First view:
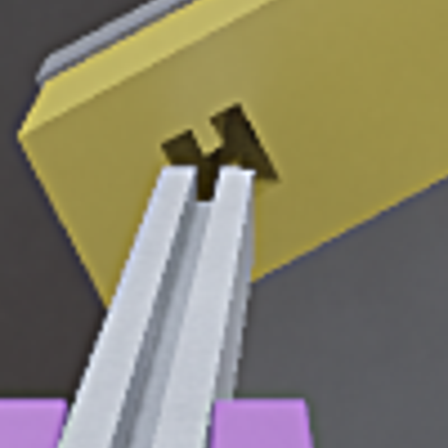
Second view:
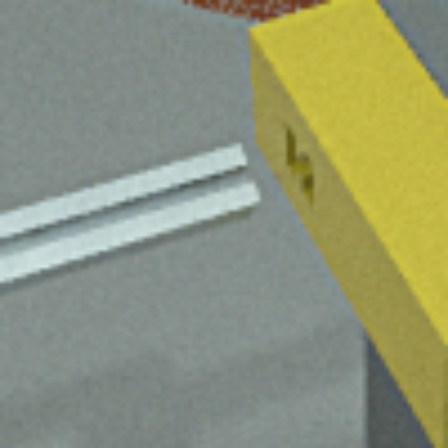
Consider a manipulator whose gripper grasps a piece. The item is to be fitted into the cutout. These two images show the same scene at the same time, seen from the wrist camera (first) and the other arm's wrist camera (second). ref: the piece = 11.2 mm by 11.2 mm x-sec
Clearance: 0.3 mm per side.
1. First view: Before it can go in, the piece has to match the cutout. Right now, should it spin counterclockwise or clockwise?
counterclockwise
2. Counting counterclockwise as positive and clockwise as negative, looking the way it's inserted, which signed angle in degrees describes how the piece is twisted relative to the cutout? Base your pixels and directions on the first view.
-28°
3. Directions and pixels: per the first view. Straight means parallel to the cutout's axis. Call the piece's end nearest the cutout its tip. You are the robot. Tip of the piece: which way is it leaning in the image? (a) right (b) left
a
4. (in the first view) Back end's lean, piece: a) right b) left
b
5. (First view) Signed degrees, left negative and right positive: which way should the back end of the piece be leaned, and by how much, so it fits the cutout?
+2°
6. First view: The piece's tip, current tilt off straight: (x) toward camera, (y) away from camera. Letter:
y
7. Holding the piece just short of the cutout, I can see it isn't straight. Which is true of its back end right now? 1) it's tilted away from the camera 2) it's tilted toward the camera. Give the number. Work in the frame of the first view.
2
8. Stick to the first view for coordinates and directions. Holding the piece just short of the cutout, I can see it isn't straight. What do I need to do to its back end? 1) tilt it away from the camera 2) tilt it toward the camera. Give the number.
1
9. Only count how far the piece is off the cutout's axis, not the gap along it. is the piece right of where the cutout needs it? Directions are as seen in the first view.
no
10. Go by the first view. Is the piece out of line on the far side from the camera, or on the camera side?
On the far side from the camera, 3 mm.
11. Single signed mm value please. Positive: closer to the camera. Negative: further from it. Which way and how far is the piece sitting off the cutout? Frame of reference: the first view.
-3
